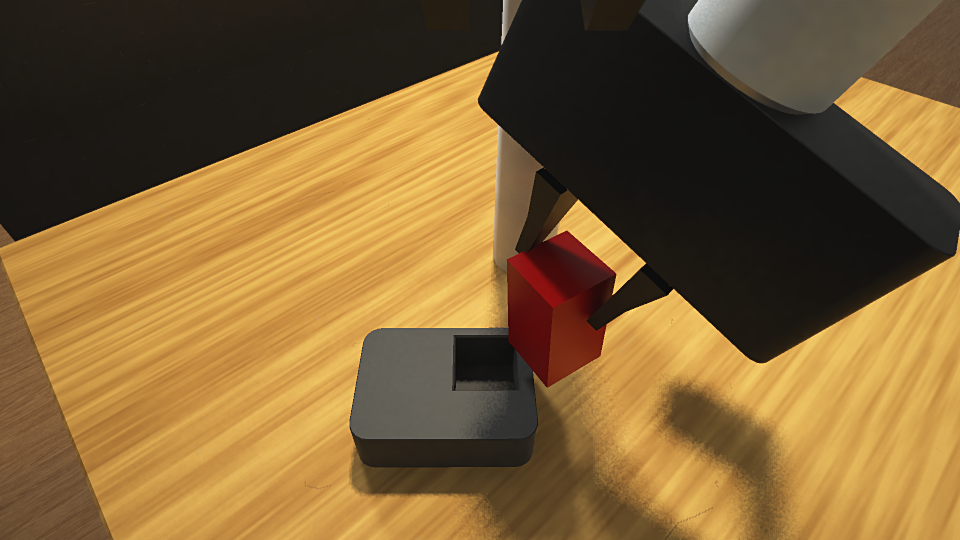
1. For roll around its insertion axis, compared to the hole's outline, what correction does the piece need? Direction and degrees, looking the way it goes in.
Clockwise 30.8°
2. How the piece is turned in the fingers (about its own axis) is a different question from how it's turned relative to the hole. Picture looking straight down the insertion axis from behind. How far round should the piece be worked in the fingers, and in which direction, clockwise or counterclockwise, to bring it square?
13.6° counterclockwise
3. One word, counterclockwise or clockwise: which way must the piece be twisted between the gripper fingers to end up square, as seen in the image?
counterclockwise
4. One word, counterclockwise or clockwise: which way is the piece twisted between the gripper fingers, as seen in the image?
clockwise
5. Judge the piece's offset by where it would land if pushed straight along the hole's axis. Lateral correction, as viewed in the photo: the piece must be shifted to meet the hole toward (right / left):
Left
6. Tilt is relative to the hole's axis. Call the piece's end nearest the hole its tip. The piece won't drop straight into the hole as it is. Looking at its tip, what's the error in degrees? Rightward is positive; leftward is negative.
+3.6°
